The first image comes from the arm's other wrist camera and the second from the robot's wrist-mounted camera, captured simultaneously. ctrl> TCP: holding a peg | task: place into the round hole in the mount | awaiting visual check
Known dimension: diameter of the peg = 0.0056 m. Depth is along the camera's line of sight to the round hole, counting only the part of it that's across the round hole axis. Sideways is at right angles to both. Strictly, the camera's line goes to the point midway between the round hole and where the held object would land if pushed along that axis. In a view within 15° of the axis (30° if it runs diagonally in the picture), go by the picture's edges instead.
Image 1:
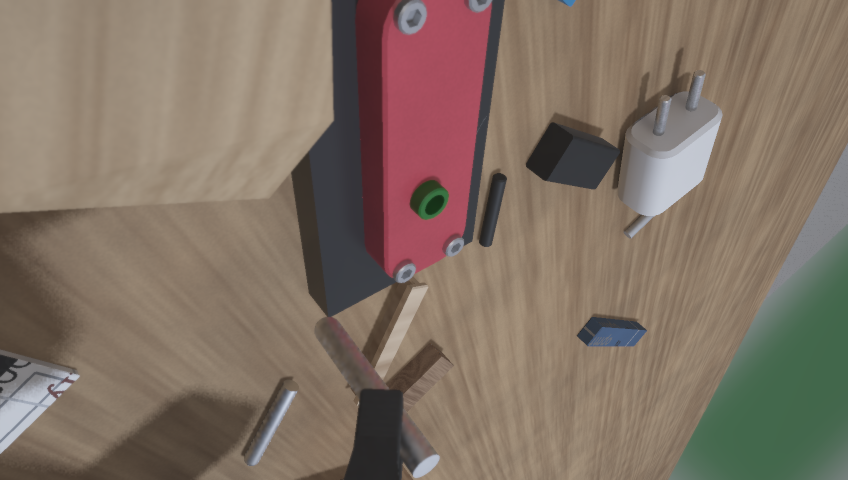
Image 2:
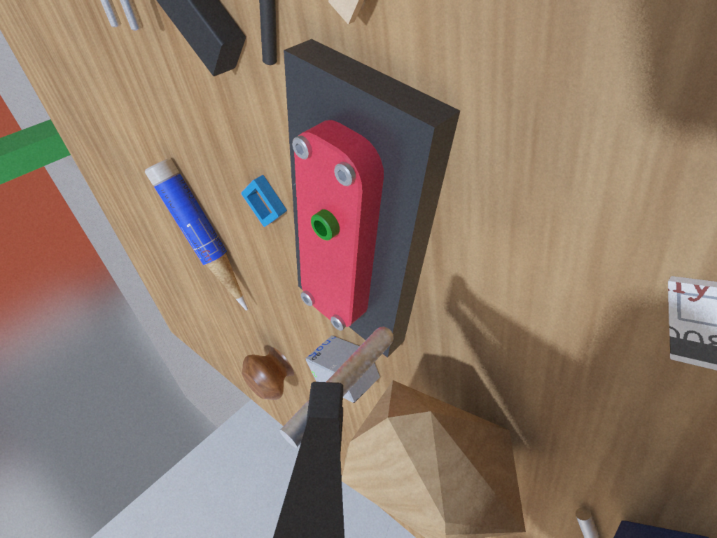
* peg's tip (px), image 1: (321, 321)
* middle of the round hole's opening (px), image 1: (434, 205)
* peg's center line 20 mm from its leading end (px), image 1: (371, 389)
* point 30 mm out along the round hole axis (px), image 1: (515, 279)
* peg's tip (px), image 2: (389, 330)
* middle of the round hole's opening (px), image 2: (320, 228)
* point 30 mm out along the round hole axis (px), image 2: (247, 279)
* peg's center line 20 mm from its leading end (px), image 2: (340, 382)
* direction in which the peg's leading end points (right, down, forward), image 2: [0.64, -0.59, 0.50]
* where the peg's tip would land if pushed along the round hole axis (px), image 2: (422, 299)
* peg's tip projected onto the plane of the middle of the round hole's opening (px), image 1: (287, 277)
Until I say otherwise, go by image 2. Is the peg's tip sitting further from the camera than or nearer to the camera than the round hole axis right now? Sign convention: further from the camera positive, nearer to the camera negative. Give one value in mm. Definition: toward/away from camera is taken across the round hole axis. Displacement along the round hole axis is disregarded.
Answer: -19.8
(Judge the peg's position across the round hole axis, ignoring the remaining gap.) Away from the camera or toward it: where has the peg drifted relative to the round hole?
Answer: Toward it
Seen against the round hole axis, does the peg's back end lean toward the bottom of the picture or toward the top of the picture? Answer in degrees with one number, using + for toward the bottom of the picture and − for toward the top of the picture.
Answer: 3.2
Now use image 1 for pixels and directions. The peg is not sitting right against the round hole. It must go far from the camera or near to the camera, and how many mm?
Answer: Far from the camera, by 18.5 mm.
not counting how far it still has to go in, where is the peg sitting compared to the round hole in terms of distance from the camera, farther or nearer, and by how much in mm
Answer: nearer, 18.5 mm
